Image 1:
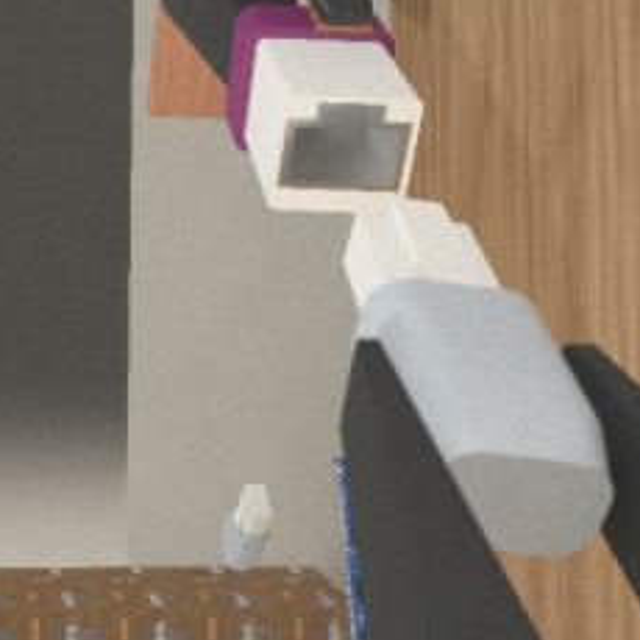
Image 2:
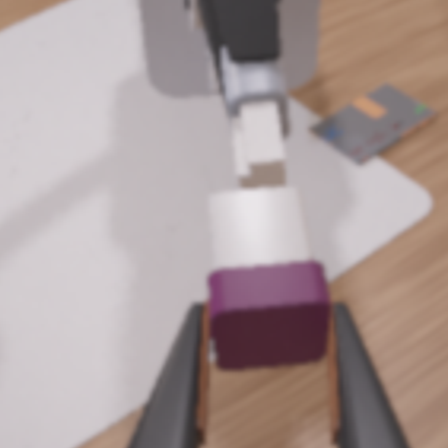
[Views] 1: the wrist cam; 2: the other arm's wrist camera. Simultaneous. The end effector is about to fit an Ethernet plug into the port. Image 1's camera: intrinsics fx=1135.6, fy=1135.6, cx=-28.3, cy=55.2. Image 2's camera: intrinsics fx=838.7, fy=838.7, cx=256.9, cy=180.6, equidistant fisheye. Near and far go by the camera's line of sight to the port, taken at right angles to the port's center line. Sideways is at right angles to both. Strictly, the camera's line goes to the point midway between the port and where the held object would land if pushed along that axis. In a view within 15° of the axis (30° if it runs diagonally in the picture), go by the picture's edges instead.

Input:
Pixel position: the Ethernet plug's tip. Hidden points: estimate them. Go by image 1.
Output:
x=404, y=242
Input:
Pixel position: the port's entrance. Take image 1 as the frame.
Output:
x=343, y=155
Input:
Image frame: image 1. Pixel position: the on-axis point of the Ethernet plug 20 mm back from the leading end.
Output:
x=456, y=365
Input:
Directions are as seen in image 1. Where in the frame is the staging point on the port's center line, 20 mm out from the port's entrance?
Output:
x=392, y=254
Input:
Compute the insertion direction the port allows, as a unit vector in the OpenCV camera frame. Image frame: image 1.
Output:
[0.05, -0.42, 0.91]
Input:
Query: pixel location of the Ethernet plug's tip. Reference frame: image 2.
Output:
x=268, y=181
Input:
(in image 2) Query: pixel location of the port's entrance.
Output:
x=255, y=220
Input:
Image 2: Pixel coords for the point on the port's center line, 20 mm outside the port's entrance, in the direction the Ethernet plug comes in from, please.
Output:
x=245, y=138
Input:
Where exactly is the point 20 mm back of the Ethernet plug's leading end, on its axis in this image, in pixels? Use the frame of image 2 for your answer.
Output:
x=257, y=104
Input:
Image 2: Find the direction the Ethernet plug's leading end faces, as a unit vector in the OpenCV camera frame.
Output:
[0.10, 0.77, -0.62]
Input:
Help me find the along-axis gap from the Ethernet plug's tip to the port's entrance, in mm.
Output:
12.3 mm
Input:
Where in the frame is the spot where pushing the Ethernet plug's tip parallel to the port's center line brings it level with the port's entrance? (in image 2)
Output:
x=276, y=233
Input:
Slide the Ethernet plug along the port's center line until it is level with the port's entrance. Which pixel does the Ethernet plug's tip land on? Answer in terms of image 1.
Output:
x=373, y=183
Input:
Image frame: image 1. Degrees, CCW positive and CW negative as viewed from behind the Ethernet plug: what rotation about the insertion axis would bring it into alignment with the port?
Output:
4°
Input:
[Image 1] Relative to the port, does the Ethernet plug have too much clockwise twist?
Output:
Yes.
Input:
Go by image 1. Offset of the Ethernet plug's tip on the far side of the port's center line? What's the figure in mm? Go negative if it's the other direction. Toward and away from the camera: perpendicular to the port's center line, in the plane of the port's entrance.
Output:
5.1
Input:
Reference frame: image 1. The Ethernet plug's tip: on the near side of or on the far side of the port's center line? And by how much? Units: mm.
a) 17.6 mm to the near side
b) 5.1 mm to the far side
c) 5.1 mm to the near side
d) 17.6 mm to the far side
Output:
b
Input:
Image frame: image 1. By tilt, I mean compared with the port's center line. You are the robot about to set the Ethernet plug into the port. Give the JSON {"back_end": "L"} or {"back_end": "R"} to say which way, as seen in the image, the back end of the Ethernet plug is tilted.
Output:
{"back_end": "L"}
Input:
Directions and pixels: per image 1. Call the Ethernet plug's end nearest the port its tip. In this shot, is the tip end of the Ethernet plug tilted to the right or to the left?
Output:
It's tilted to the right.
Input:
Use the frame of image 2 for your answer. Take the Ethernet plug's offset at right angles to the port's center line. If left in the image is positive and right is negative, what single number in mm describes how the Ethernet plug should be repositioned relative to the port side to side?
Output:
+3.2 mm
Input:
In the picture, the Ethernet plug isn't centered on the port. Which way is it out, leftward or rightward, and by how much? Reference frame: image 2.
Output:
Rightward, 3.2 mm
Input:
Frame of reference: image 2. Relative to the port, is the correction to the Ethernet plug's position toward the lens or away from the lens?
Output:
Toward the lens
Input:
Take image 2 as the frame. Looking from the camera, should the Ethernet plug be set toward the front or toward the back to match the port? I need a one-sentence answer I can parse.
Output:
It should be set toward the front.
